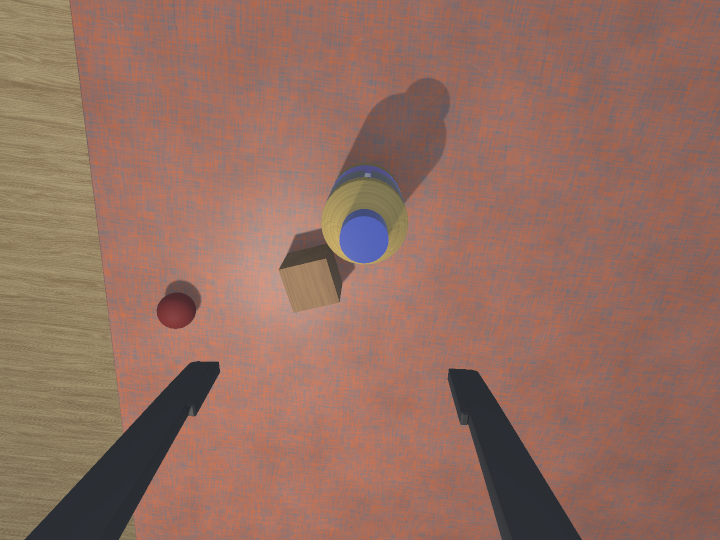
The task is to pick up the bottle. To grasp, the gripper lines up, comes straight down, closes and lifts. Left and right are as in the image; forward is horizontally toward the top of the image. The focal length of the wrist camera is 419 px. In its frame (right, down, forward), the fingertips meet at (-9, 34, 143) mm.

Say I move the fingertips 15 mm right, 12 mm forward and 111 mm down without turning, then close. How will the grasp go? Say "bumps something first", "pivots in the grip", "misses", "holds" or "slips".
holds

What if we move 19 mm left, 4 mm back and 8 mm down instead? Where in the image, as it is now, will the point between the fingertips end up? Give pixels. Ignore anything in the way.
(283, 366)

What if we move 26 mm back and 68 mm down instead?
(345, 334)

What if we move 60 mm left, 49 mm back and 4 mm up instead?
(176, 481)

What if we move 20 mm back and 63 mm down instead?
(344, 328)
